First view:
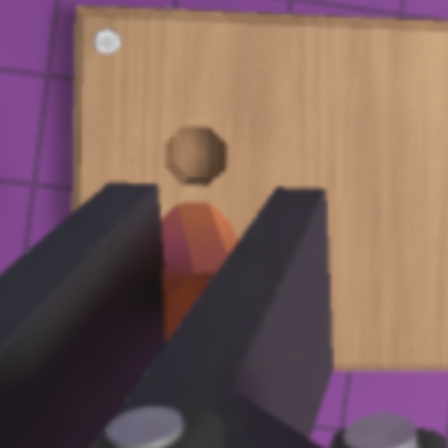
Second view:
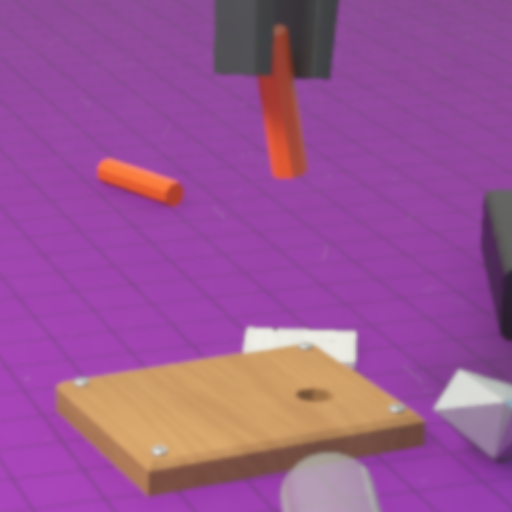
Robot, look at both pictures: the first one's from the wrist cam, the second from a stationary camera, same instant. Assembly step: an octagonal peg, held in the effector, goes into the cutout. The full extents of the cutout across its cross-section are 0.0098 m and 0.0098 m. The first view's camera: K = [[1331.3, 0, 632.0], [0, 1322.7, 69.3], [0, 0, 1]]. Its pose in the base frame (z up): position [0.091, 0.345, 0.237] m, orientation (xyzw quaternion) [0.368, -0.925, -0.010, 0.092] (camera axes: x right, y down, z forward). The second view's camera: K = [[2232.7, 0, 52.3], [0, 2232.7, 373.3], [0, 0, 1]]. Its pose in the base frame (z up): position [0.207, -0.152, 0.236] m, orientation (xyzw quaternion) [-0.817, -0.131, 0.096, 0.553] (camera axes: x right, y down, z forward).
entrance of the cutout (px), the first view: [195, 156]
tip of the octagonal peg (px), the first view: [193, 237]
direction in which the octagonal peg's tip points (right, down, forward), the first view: [-0.36, -0.08, 0.93]
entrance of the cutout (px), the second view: [315, 394]
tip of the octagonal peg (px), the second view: [290, 172]
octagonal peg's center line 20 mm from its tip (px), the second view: [278, 99]
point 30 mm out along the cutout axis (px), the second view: [318, 288]
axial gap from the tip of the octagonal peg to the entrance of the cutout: 63.0 mm
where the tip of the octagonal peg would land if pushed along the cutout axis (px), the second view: [283, 399]
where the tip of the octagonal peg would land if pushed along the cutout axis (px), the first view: [253, 158]
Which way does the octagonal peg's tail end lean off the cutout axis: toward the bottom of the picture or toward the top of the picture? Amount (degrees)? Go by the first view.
0°
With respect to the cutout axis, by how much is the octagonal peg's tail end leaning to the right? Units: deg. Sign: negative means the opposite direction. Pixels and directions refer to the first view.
12
